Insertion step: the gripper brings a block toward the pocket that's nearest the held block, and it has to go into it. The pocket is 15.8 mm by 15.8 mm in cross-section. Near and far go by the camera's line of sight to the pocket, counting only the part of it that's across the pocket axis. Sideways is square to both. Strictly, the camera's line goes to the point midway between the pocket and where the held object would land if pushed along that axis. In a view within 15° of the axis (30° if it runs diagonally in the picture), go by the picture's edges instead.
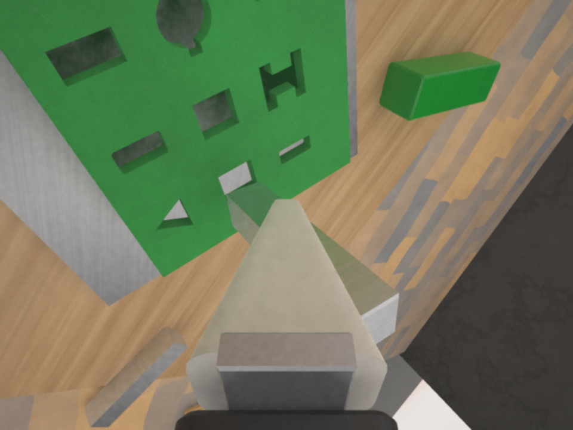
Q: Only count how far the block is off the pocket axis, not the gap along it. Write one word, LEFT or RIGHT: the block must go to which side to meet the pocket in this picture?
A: RIGHT
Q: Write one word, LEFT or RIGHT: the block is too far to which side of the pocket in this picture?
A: LEFT
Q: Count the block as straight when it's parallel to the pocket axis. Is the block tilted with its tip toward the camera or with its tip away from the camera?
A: It's tilted 9° with its tip away from the camera.
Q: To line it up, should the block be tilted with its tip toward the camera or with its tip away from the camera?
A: Tilt it 9° with its tip toward the camera.
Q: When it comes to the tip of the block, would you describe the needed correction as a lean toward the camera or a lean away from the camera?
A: Toward
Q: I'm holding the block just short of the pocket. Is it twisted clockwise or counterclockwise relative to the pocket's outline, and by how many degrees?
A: Clockwise, 10 degrees.
